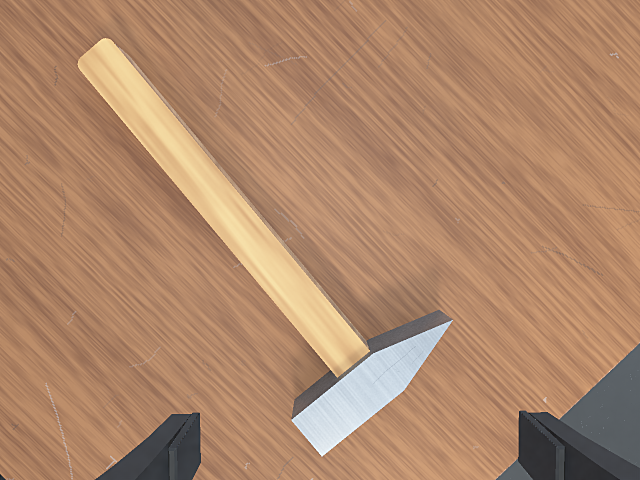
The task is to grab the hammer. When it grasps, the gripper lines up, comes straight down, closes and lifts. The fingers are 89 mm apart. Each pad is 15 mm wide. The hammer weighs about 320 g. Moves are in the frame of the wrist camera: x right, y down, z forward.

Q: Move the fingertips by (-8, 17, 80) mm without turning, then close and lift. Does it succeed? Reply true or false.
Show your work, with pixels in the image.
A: Open fingertips: (233, 391) and (420, 390)
Their height above the table: 20 mm
Way in: clear.
The fingers overlap it by 3 mm from their tips.
Width at the pads: 50 mm
Once gripped, the pads press on it head-on.
Weight: about 320 g
Center of mass: (345, 360), 14 mm horizontally from the middle of where it's gripped
The pads can hold that.
Answer: true

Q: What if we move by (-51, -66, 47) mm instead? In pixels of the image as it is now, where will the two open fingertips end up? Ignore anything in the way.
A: (105, 214) and (330, 213)

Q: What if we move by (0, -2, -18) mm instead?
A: (179, 462) and (553, 461)
